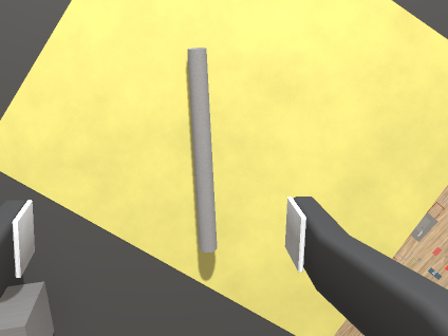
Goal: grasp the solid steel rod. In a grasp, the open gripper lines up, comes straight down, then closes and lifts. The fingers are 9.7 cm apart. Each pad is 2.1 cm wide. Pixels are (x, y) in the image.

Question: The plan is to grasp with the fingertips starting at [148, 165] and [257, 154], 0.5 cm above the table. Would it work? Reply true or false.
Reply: true
